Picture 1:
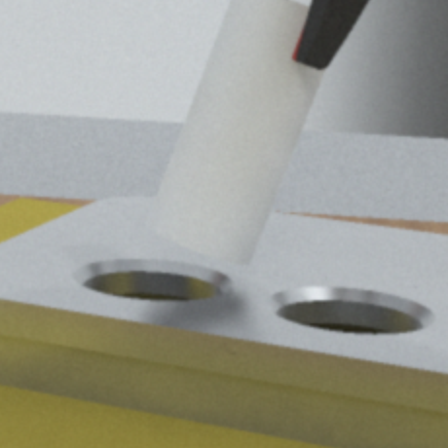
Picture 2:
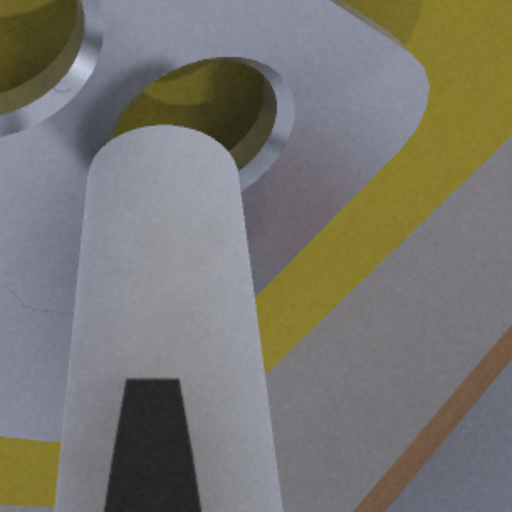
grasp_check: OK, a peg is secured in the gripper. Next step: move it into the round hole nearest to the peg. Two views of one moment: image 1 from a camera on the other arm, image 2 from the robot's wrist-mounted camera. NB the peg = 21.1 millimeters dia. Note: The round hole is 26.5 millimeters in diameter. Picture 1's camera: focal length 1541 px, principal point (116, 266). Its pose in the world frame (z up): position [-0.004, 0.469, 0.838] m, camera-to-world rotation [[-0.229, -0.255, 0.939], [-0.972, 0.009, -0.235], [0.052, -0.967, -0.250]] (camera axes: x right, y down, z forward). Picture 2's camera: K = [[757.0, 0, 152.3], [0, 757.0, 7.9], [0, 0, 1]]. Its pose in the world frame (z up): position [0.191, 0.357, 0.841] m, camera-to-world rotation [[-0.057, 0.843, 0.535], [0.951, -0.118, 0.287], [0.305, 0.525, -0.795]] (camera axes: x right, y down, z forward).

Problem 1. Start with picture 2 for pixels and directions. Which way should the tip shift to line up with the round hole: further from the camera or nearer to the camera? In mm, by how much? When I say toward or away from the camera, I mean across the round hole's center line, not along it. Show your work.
Picture 2: tip at (163, 182), round hole at (202, 139)
Picture 1: tip at (198, 244), round hole at (153, 278)
Let g be the gap along the axis, d the offset away from picture 2's camera, and s the offset to the right in picture 2
s ≈ -7.7 mm
In picture 2 it looks 2.6 mm out along the axis: 0.74 g + 0.67 d + 0.03 s = 2.6
In picture 1 it looks 7.1 mm out along the axis: 0.97 g + 0.2 d - 0.16 s = 7.1
Solving: g = 6.7 mm, d = -3.2 mm
So: 3.2 mm further

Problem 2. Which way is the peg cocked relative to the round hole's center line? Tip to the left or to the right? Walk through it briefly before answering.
Tip at (163, 182)
20 mm back along its center line: (165, 307)
If it were straight, that would be at (216, 301)
The difference has a component of 48.0 px to the left
At about 8.53 px/mm, that's 48.0 / 8.53 = 5.6 mm
Its tail end leans asin(5.6 / 20) = 16° that way, so its tip points to the right
So: right

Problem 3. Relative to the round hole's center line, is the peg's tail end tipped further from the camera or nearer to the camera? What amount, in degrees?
7 degrees nearer

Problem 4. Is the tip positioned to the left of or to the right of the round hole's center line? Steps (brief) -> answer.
Tip at (163, 182), round hole at (202, 139)
Gap along the axis ≈ 6.7 mm
Pushed straight in, it lands at (148, 149)
Its miss has a component of 52.4 px to the left
Scale that way ≈ 6.76 px/mm
Offset = 52.4 / 6.76 = 7.8 mm
So: left
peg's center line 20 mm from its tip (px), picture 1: (235, 145)
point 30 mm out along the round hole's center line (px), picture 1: (162, 121)
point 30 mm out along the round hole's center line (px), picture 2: (292, 308)
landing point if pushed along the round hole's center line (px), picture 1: (195, 278)

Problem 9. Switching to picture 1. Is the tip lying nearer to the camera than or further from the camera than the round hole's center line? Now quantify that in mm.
2.4 mm further

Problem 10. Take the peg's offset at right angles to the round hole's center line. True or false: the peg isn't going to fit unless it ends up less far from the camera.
True
